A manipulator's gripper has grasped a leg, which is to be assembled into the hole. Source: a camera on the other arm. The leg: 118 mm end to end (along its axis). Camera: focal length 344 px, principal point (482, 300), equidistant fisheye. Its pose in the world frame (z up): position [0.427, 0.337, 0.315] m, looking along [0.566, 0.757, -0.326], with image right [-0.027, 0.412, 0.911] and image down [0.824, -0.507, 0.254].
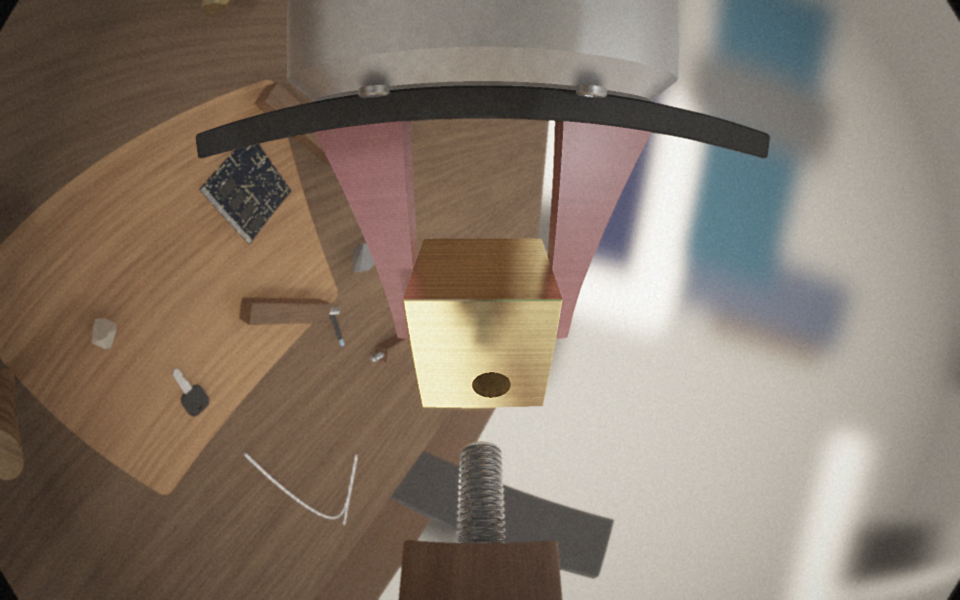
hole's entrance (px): (491, 385)
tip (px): (481, 451)
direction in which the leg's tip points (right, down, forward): [0.00, -0.57, 0.82]
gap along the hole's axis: 16 mm
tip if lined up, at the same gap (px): (492, 448)
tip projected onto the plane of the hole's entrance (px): (481, 388)
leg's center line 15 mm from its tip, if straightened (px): (480, 524)

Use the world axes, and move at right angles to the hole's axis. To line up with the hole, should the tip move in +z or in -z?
+z

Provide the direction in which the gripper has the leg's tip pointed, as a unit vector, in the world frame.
[0.00, 0.91, -0.41]

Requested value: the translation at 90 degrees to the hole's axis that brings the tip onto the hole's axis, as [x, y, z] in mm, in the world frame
[-1.1, 0.9, 1.9]

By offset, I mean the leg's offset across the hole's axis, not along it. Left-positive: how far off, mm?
2 mm

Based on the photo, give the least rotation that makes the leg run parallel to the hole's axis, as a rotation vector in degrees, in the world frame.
[0, 0, 0]

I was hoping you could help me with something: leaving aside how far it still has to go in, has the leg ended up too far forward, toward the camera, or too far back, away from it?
back

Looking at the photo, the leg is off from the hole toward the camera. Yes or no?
No

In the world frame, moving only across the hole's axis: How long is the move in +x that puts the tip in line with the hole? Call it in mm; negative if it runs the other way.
-1
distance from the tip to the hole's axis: 2 mm
